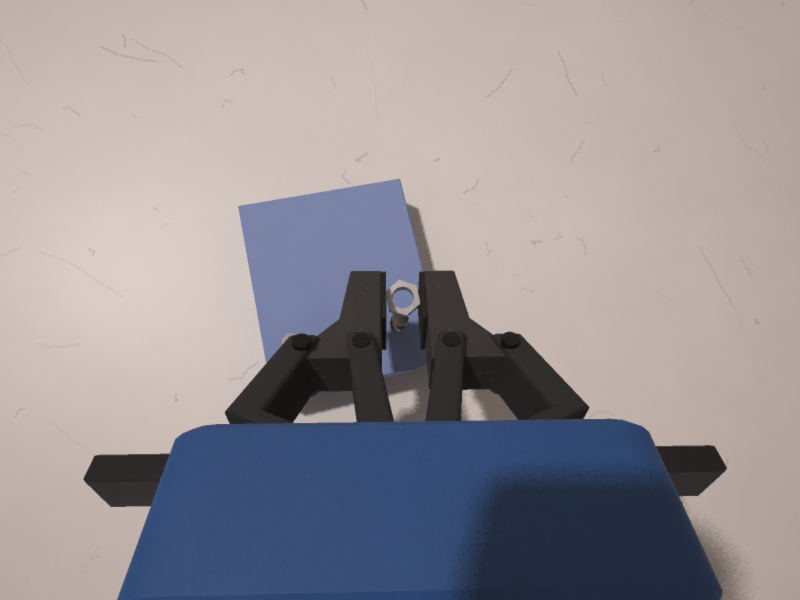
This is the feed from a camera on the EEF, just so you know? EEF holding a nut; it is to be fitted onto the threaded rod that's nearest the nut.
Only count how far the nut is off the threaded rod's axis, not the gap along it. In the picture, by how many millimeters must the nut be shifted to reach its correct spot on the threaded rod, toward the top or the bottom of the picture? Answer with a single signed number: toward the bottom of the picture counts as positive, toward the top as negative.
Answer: +2.3 mm
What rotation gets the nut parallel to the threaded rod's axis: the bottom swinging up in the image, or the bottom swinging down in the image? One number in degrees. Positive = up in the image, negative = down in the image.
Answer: -3
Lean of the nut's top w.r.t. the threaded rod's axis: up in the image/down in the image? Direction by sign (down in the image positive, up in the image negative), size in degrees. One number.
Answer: 3
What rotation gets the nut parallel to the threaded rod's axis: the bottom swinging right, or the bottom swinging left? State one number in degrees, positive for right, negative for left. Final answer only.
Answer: -6
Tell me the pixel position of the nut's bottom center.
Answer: (402, 300)
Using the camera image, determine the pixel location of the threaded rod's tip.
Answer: (400, 317)
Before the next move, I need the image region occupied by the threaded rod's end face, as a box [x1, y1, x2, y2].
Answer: [392, 309, 408, 326]
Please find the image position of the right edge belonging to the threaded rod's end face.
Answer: (408, 318)
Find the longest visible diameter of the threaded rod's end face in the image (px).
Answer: 17
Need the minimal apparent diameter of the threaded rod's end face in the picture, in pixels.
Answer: 16
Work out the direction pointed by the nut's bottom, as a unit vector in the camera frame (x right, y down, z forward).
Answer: [0.01, 0.17, 0.99]
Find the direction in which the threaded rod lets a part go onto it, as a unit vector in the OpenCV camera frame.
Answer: [-0.10, 0.22, 0.97]
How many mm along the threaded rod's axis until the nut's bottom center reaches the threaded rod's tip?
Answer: Hard to tell when looking along the axis: about 8 to 25 mm. A look from the side would help.
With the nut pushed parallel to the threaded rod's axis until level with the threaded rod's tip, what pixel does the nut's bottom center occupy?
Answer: (397, 311)
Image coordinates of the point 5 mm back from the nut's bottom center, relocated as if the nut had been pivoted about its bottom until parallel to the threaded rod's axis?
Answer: (404, 296)
